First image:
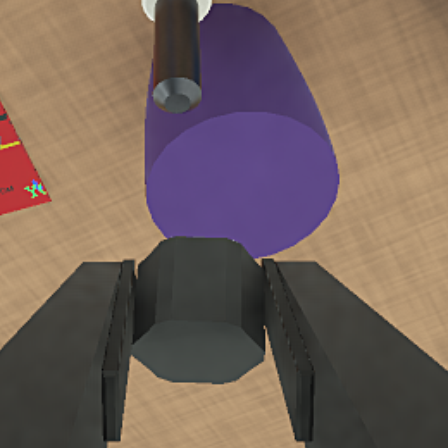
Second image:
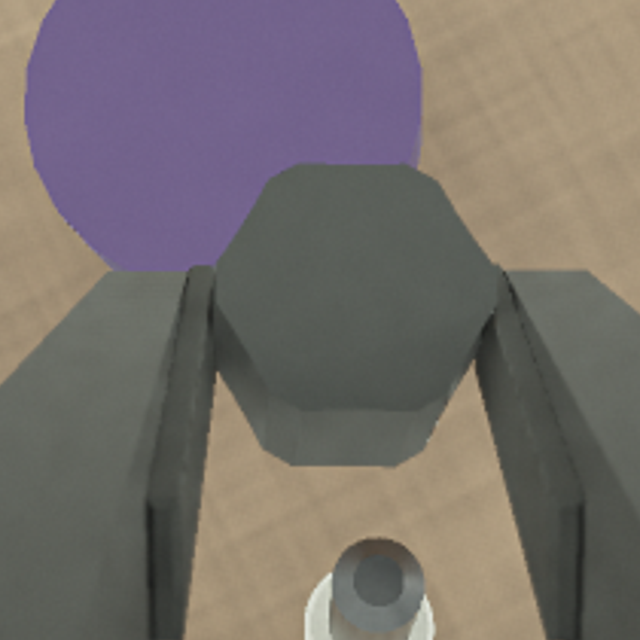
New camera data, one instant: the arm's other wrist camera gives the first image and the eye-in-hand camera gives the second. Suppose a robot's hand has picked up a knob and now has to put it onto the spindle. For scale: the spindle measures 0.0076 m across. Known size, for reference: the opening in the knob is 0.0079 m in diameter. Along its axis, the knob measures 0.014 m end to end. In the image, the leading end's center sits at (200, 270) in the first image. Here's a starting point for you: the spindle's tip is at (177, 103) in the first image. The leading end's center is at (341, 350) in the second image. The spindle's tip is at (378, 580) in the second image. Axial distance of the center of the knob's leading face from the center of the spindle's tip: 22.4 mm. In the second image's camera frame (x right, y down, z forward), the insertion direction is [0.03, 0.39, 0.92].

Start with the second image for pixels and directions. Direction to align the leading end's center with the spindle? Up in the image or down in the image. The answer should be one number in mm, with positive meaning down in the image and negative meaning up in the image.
+12.7
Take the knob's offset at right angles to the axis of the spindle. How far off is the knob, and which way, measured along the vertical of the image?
12.7 mm toward the top
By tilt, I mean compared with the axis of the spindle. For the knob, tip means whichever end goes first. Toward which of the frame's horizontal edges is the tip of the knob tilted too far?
Toward the bottom edge
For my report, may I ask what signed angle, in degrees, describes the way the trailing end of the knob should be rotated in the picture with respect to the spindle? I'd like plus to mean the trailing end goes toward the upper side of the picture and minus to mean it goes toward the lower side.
-2°
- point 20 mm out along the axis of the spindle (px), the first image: (178, 201)
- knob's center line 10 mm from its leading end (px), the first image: (198, 329)
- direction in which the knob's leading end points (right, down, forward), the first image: [0.06, -0.77, 0.64]
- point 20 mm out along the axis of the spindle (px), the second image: (388, 534)
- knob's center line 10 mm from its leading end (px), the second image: (351, 303)
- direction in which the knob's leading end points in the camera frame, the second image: [-0.03, 0.43, 0.90]
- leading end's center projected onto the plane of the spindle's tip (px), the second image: (336, 425)
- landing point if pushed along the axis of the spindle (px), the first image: (197, 160)
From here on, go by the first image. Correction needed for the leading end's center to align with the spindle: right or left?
left
